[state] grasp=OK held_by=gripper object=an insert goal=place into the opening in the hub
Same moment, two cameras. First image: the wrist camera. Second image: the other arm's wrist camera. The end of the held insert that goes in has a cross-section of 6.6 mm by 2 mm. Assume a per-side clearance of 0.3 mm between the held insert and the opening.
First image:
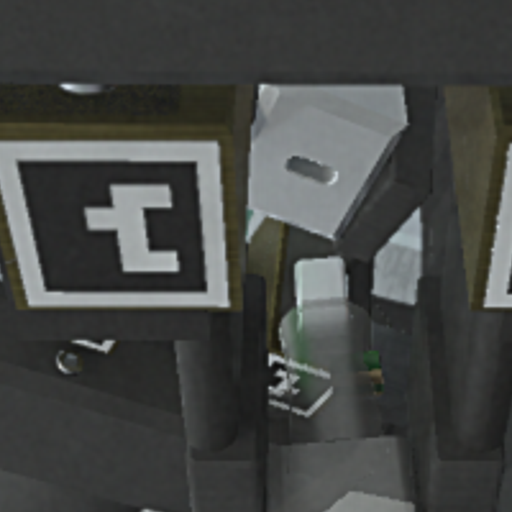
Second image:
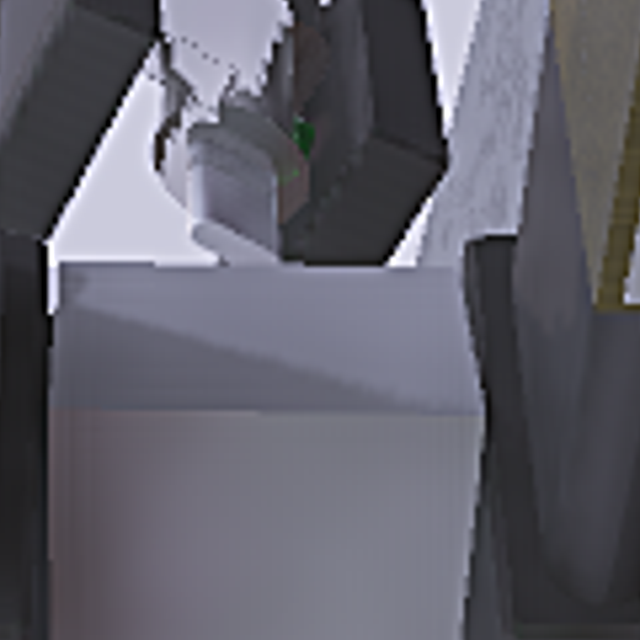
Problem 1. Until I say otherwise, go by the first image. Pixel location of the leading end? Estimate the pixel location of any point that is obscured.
(319, 264)
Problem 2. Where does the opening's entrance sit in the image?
(311, 170)
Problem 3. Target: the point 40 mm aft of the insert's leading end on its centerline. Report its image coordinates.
(341, 489)
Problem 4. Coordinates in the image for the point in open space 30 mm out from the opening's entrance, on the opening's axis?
(317, 309)
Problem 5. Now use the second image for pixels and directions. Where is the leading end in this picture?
(235, 249)
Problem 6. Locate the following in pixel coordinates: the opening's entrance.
(261, 425)
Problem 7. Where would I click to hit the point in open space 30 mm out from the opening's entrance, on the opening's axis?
(246, 171)
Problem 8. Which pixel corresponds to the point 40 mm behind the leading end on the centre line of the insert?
(222, 23)
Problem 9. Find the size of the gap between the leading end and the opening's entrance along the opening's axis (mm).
24.3 mm
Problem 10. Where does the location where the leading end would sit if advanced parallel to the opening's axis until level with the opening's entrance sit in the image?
(245, 463)
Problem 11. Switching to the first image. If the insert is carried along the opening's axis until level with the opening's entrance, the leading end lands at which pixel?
(314, 155)
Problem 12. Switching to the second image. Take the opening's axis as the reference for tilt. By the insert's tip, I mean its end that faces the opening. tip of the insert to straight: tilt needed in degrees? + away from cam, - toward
+4°
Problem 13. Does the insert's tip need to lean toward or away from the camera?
It needs to lean away from the camera.
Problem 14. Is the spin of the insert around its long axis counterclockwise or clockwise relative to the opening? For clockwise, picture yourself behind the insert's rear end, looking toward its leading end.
counterclockwise
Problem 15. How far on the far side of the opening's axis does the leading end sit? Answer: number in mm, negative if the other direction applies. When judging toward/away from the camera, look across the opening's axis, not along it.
2.5
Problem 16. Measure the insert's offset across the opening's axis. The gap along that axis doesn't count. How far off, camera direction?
2.5 mm too far from the camera.
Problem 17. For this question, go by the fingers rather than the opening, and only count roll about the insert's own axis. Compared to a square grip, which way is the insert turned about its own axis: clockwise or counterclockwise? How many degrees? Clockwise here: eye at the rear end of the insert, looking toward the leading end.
counterclockwise, 4 degrees
